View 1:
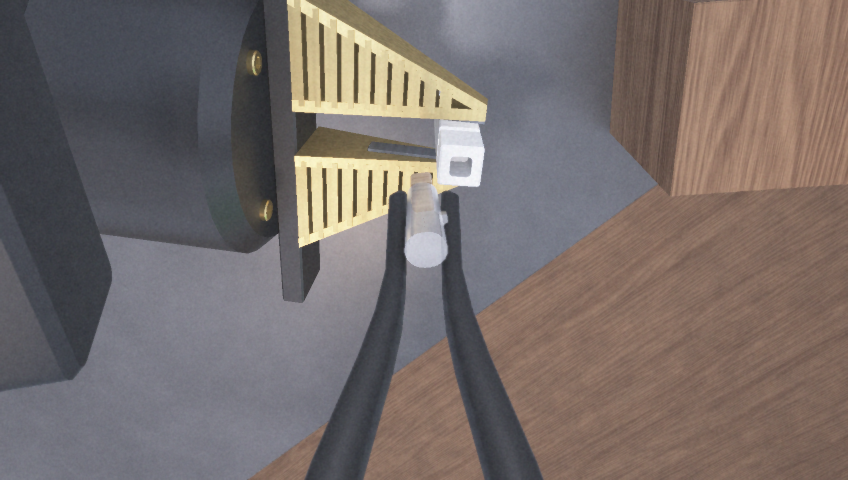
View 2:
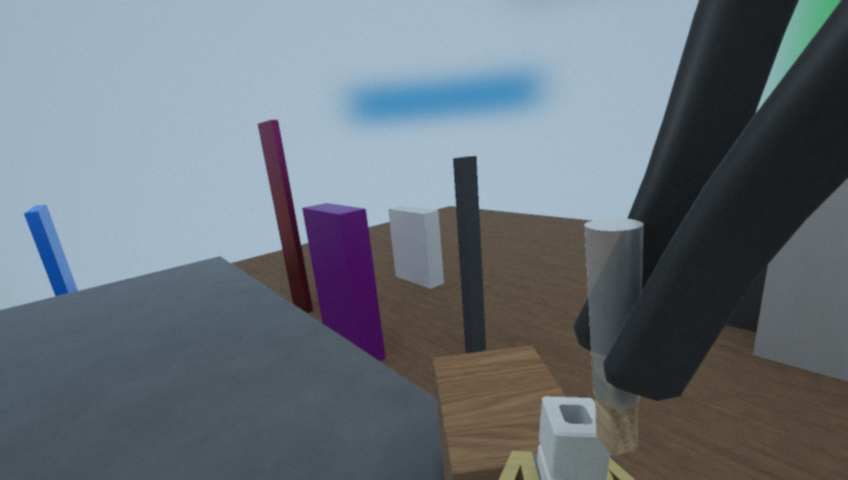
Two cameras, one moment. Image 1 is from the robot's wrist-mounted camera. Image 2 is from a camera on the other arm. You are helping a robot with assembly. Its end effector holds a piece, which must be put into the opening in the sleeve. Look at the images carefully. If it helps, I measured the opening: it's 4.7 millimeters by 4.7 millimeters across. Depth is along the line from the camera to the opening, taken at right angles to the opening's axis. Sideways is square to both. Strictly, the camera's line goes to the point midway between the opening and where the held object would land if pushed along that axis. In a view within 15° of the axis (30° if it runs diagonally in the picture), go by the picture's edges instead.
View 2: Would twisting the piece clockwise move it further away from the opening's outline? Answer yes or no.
No
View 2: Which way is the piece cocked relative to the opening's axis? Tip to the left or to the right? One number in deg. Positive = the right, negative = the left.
+7
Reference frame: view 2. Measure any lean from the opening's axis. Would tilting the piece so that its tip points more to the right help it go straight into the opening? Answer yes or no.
no
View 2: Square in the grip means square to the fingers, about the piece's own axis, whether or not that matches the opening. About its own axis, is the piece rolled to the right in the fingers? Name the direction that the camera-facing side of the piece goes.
yes
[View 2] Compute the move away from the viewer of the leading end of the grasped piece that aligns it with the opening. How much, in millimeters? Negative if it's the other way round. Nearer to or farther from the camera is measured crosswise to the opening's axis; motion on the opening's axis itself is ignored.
+6.1
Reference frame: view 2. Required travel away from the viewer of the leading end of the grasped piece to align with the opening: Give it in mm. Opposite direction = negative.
+6.1
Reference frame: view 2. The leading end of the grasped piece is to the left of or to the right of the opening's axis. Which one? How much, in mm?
right, 6.2 mm
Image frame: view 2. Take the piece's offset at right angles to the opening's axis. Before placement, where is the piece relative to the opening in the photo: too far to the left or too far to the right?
It's too far to the right.
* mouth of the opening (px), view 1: (460, 166)
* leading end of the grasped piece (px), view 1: (421, 182)
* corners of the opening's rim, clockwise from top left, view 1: (450, 155), (473, 157), (470, 177), (448, 176)
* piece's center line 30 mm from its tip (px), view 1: (425, 242)
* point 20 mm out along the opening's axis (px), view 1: (467, 212)
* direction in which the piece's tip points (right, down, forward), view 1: [-0.03, -0.42, 0.91]
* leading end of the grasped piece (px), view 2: (616, 441)
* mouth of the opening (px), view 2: (575, 413)
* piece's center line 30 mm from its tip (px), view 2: (613, 245)
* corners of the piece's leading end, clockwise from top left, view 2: (593, 433), (620, 428), (640, 450), (611, 456)
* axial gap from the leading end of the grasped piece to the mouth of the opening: 2.1 mm
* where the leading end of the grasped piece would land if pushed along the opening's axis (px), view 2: (614, 453)
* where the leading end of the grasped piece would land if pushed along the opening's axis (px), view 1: (421, 177)
